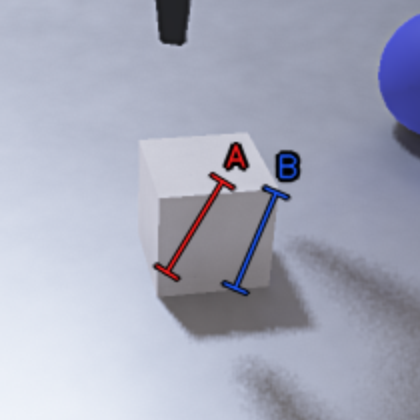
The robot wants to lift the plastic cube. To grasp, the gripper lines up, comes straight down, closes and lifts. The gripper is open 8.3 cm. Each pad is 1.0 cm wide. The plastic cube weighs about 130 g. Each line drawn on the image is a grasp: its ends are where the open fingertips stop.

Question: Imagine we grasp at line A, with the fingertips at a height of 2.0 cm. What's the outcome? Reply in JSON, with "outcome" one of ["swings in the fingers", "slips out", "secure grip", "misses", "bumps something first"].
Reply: {"outcome": "secure grip"}
